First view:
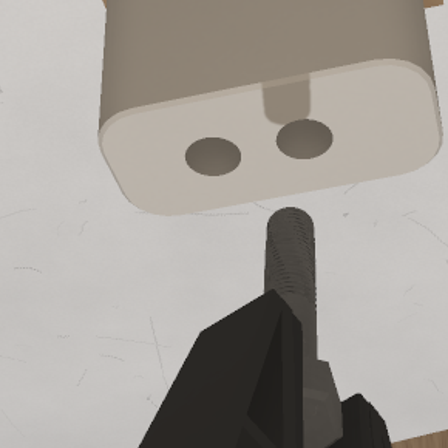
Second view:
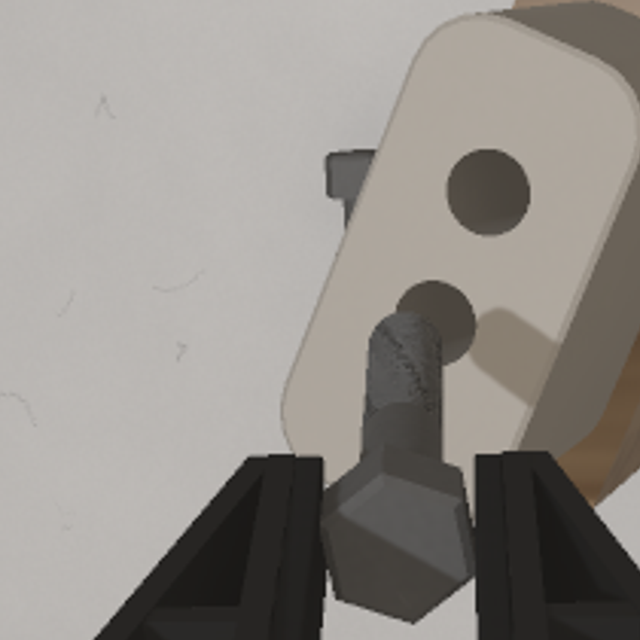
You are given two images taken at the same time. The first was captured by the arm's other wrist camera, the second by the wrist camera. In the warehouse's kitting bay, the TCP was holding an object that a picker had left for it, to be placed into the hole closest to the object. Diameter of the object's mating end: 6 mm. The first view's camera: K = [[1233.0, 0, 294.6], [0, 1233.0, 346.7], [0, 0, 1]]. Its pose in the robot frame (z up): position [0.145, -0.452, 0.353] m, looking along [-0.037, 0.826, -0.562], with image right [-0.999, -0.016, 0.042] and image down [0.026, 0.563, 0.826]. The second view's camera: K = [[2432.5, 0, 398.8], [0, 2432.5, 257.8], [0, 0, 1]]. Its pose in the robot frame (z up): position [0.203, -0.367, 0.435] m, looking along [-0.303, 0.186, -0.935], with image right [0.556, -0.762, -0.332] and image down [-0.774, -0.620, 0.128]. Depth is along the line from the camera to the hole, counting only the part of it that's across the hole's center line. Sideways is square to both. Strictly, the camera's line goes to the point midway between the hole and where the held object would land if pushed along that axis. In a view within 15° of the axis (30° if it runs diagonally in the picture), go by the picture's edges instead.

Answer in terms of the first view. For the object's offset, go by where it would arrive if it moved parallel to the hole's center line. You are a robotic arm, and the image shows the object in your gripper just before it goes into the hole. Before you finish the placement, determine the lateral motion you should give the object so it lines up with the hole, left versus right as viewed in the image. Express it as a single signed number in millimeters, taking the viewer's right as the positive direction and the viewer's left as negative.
+2.4 mm
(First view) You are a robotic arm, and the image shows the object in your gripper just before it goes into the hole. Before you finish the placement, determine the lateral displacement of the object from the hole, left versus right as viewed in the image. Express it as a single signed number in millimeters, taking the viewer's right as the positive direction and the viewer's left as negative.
-2.4 mm
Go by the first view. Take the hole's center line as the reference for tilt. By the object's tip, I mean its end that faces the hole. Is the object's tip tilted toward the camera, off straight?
No.
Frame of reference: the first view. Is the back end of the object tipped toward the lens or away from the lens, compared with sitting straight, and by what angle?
Toward the lens, 21°
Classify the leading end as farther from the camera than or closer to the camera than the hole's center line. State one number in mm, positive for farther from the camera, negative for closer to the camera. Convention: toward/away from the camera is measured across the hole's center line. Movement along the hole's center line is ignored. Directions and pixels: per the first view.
-2.1
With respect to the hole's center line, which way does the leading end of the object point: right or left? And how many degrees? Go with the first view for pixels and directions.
Right, 1°
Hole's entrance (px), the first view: (304, 139)
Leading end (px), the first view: (290, 227)
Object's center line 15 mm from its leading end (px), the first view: (290, 293)
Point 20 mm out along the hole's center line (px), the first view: (312, 259)
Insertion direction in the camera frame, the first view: [-0.04, -0.83, 0.56]
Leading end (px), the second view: (405, 345)
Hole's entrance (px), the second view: (434, 323)
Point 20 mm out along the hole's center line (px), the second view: (353, 362)
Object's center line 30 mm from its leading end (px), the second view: (400, 496)
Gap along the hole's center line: 16.4 mm
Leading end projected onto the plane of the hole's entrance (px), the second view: (468, 314)
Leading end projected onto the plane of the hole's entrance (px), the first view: (285, 129)
